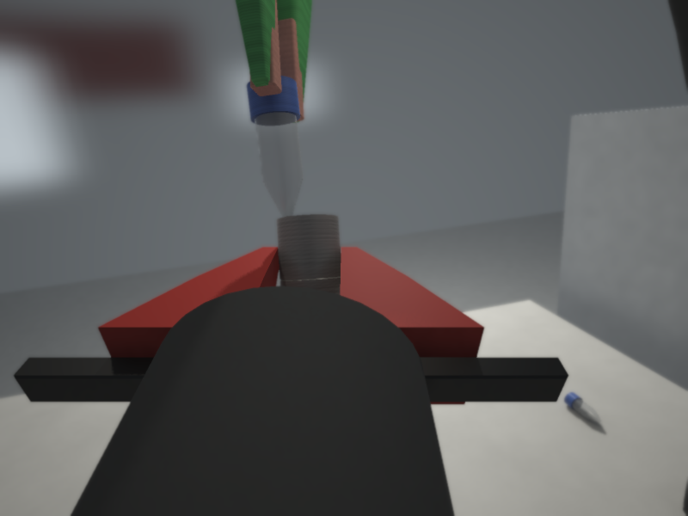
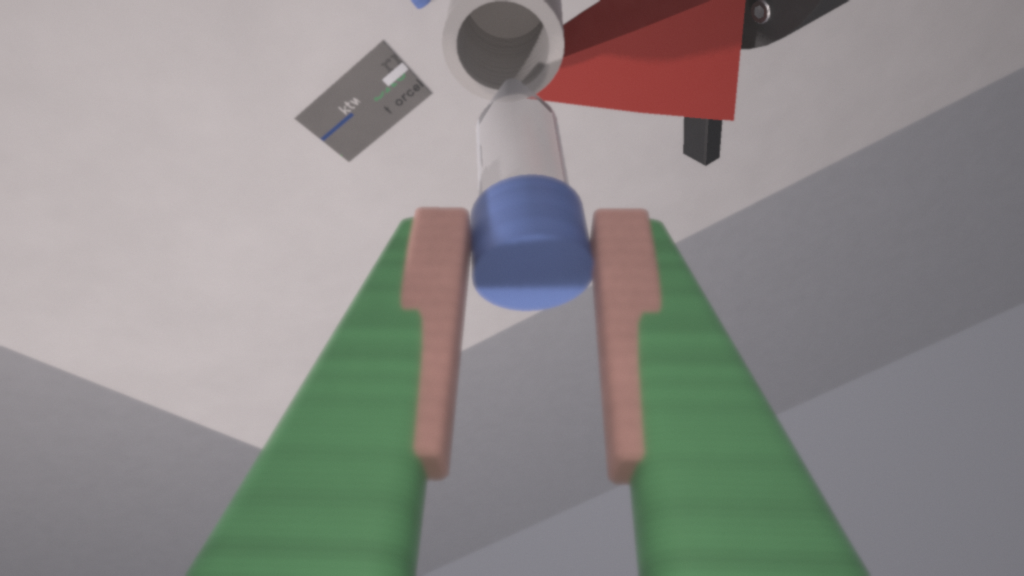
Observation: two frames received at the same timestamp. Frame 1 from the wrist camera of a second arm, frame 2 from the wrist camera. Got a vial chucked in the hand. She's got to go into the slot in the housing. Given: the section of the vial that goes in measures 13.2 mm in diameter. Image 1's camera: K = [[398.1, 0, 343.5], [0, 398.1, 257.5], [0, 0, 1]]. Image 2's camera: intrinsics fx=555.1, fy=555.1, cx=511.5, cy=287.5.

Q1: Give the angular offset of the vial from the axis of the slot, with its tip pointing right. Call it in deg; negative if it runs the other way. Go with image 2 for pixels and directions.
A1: -6
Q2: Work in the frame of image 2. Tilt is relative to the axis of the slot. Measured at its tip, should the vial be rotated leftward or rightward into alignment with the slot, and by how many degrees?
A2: Rightward, 6°
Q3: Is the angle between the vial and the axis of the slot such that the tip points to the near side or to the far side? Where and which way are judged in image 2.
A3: near side
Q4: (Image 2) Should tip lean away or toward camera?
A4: away
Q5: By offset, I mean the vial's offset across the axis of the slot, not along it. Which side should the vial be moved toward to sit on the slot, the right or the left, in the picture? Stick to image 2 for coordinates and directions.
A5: left
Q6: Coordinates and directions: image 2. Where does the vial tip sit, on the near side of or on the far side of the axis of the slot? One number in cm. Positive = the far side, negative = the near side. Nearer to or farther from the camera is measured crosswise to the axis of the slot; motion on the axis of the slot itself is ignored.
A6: 0.62
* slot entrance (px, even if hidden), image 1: (307,218)
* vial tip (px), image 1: (287,216)
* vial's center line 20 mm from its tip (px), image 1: (280,154)
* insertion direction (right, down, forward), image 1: [0.06, 1.00, -0.02]
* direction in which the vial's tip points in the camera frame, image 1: [0.11, 0.99, 0.06]
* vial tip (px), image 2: (512,86)
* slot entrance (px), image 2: (502,48)
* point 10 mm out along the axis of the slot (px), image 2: (500,81)
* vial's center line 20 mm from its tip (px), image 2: (520,163)
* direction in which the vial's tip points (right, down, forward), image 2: [-0.07, -0.80, 0.59]
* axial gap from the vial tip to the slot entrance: 0.11 cm
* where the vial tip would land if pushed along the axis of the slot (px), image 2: (512,83)
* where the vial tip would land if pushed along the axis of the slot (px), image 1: (287,219)
